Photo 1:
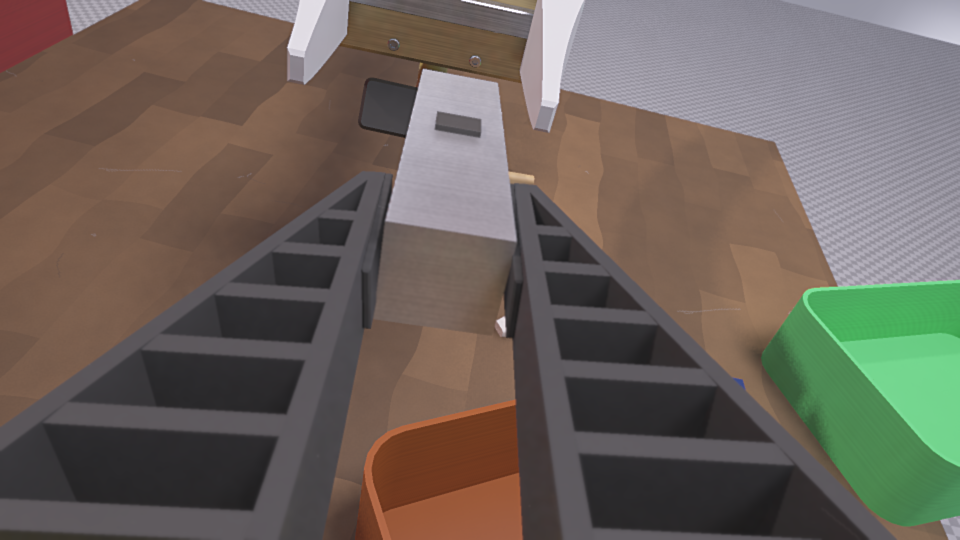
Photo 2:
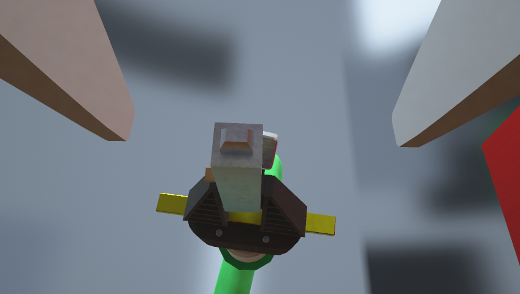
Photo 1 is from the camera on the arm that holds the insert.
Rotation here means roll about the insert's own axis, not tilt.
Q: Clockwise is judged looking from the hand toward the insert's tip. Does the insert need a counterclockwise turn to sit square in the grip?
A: yes
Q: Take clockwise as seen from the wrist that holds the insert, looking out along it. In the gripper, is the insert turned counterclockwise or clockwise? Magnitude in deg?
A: clockwise, 6 degrees
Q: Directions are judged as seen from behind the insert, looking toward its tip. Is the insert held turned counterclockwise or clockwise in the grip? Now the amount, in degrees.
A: clockwise, 6 degrees
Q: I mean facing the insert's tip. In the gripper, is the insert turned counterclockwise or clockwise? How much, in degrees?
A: counterclockwise, 6 degrees
